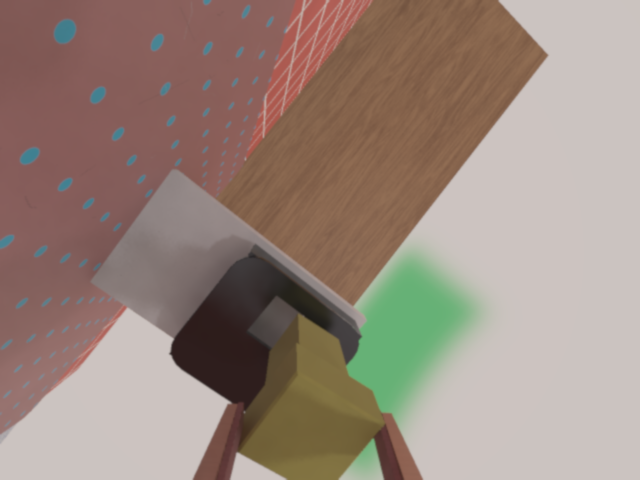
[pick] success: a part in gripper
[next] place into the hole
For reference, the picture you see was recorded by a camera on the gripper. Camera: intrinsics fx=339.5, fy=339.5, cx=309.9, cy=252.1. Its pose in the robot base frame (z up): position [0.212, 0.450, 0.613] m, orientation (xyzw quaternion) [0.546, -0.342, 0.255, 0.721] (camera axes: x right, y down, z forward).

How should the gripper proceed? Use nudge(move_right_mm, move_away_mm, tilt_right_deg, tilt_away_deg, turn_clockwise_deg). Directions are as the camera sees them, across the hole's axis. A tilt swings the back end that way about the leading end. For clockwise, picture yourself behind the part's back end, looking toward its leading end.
nudge(-14.0, -5.7, 0, 0, 4)
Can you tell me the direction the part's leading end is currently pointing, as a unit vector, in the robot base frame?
[-0.09, -1.00, 0.00]
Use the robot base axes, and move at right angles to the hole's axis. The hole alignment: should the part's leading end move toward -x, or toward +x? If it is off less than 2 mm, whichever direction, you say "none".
-x
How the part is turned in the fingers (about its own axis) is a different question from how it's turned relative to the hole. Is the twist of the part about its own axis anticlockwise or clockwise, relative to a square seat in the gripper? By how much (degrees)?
31° clockwise
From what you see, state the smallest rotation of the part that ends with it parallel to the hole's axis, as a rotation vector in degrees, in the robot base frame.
[0, 0, 0]
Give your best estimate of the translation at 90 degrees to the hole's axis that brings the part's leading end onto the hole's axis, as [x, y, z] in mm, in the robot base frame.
[-4.2, 0.4, -14.5]
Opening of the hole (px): (280, 328)
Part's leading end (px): (304, 345)
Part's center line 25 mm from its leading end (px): (305, 369)
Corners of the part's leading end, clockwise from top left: (298, 313), (338, 339), (310, 376), (269, 351)
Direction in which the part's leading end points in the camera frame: [-0.05, -0.21, 0.98]
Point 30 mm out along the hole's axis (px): (278, 353)
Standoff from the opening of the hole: 10.8 mm
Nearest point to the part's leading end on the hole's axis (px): (279, 336)
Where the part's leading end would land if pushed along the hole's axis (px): (303, 337)
